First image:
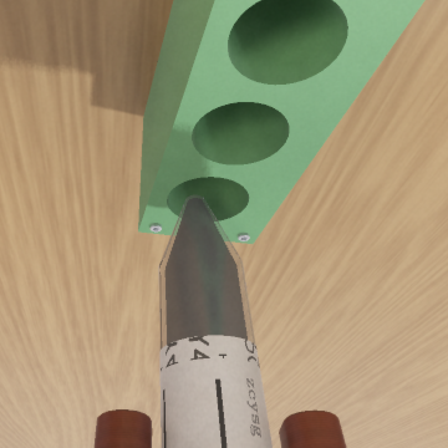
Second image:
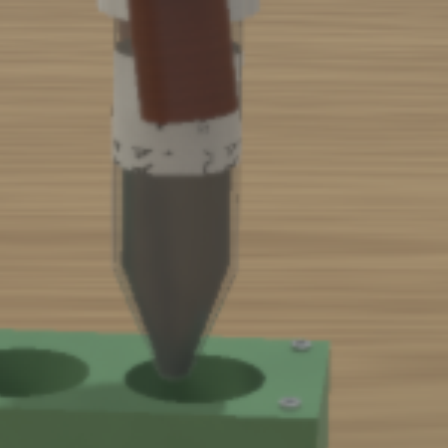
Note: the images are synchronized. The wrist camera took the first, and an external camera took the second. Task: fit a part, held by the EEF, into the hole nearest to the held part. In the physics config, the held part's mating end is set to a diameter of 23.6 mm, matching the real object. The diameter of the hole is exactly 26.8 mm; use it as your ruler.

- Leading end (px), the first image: [194, 200]
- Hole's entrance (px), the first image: [207, 201]
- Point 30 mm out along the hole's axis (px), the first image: [215, 297]
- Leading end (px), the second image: [174, 375]
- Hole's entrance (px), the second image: [194, 378]
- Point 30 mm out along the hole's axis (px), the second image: [196, 228]
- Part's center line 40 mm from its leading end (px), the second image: [176, 170]
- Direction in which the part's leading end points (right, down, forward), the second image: [-0.04, 0.97, 0.23]
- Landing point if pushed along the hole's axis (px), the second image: [174, 387]
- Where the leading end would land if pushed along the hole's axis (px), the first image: [194, 193]

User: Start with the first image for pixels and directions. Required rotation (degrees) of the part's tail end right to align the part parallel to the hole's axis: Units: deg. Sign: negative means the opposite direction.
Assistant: -1

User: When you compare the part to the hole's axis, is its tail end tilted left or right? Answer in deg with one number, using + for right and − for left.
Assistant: 1

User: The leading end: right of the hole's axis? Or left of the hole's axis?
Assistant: Left

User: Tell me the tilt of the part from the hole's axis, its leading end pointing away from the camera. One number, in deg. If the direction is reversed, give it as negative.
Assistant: 0

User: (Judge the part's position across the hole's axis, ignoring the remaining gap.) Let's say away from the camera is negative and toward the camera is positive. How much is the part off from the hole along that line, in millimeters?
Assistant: +4.8 mm

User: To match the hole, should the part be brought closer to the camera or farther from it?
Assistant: Farther

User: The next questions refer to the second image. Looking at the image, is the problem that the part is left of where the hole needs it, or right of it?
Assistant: It's left of it.
